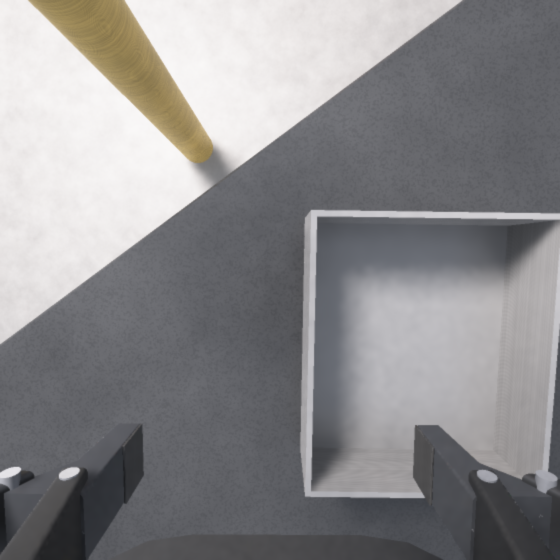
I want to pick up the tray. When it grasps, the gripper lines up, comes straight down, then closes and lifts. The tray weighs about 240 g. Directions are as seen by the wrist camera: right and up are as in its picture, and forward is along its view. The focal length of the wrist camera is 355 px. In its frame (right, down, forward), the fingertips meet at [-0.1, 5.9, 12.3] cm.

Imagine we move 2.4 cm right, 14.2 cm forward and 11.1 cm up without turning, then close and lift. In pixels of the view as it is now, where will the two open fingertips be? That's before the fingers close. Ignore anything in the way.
[248, 211] and [373, 211]

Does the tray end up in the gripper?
No.

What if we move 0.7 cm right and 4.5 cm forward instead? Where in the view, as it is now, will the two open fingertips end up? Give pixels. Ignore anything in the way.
[194, 404] and [393, 405]

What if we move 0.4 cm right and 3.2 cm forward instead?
[180, 414] and [395, 416]

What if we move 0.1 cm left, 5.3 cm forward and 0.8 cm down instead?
[182, 414] and [371, 415]

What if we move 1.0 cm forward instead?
[153, 436] and [402, 437]

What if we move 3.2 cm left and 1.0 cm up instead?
[51, 421] and [321, 423]
